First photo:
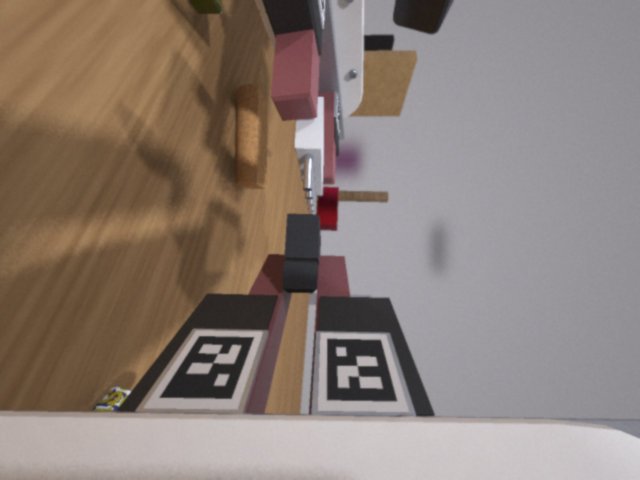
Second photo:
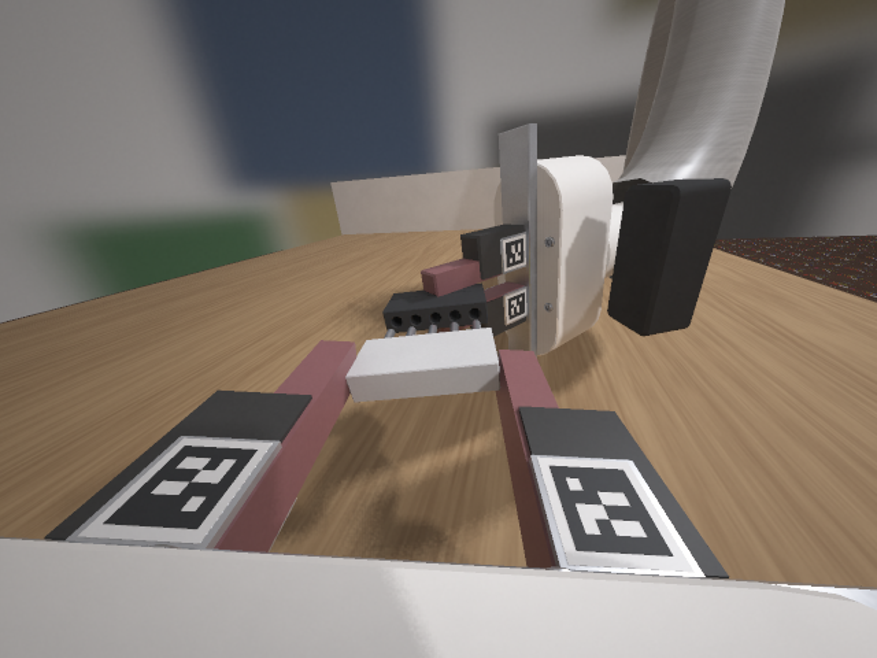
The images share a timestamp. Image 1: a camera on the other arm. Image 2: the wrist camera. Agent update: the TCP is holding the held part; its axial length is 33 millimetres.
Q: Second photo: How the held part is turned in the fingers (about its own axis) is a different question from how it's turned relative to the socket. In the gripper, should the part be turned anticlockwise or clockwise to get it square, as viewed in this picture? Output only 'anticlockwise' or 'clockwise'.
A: clockwise
